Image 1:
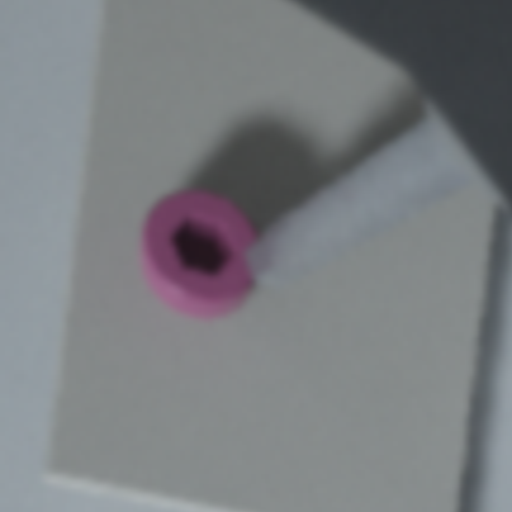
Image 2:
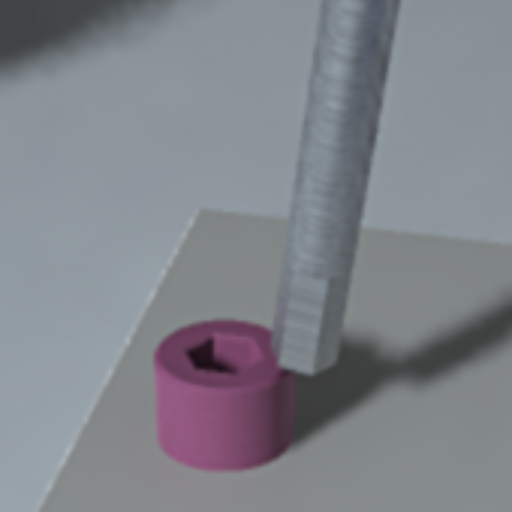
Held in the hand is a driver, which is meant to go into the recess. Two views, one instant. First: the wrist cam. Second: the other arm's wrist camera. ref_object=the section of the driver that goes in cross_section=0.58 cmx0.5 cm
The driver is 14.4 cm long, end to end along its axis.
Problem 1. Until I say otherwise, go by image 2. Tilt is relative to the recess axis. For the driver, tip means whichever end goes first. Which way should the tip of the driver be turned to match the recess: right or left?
Right
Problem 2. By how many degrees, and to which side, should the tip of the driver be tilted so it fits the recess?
7° to the right
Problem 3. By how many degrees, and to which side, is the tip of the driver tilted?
7° to the left
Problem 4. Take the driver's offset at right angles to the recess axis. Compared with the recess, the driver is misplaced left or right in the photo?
Right
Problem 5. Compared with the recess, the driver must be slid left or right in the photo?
Left
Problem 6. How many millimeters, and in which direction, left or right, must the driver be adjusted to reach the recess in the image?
6.7 mm, left
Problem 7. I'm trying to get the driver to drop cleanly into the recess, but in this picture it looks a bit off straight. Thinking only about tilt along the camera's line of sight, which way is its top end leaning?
Toward the camera
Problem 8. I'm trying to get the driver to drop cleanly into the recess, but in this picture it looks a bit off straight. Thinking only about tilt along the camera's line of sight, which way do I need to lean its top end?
Away from the camera
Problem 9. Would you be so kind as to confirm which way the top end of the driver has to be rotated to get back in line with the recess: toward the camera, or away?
Away
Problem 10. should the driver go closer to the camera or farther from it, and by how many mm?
farther from the camera, 1.6 mm
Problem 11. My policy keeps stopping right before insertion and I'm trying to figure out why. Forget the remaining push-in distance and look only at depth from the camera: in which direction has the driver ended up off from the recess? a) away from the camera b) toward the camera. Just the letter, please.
b
